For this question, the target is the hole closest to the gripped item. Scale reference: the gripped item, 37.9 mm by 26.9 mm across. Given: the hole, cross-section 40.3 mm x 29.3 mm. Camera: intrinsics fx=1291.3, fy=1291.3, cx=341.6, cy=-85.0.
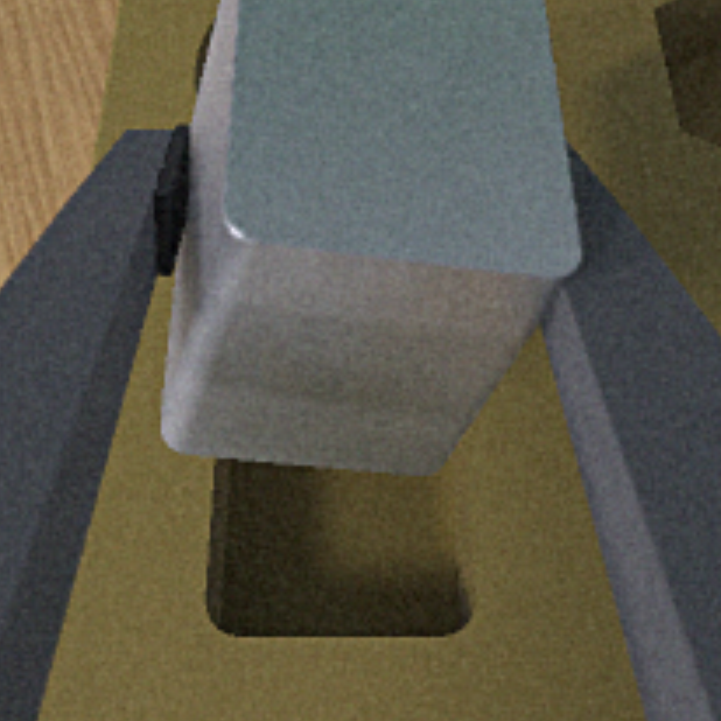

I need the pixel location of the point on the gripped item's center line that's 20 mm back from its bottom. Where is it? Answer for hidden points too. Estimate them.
(353, 166)

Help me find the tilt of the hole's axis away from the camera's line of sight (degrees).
23

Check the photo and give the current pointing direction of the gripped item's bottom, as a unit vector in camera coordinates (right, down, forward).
[-0.22, 0.69, 0.69]

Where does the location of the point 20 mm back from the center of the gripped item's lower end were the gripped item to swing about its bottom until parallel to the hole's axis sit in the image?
(305, 161)

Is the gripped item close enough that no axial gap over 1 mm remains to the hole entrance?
No

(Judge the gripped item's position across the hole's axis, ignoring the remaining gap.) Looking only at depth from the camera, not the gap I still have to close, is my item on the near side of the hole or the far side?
It's on the far side.

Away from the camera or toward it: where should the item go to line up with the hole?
Toward it

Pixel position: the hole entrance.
(340, 447)

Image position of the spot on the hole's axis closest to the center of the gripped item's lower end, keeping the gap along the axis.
(340, 304)

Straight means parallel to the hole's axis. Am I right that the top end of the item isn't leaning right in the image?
No

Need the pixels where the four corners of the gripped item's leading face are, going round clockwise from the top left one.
(192, 106), (429, 138), (448, 479), (157, 452)

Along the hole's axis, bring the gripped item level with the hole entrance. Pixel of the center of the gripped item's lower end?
(314, 421)

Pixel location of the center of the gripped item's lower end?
(309, 276)

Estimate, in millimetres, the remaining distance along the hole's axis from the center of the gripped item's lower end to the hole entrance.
33.2 mm
